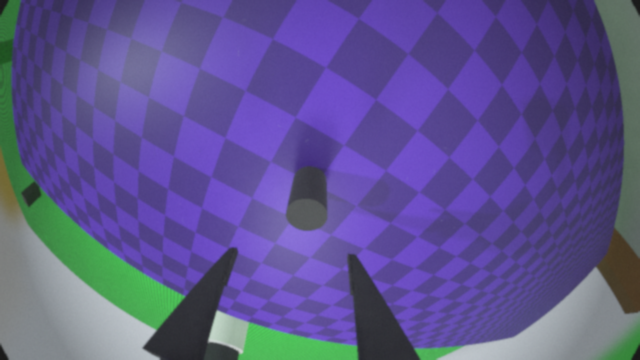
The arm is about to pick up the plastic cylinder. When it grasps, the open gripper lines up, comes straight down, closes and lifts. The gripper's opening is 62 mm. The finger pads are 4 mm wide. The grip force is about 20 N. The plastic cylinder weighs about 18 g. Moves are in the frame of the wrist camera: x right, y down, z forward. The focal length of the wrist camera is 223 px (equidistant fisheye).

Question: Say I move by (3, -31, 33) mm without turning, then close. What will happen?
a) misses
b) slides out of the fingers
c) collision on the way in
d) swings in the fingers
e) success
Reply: e
